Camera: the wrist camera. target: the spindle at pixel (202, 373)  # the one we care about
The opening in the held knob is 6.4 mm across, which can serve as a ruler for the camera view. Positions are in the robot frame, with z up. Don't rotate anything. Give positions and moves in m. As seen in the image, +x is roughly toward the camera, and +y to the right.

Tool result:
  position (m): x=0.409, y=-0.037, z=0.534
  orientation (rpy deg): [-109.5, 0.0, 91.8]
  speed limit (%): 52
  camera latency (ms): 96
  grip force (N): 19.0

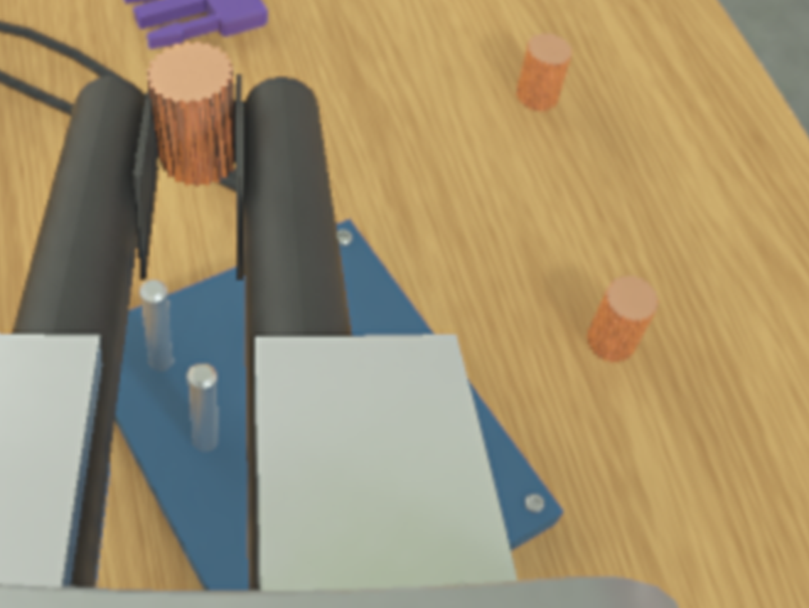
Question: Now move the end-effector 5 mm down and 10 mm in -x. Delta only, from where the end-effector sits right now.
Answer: x=-0.010, y=0.000, z=-0.005
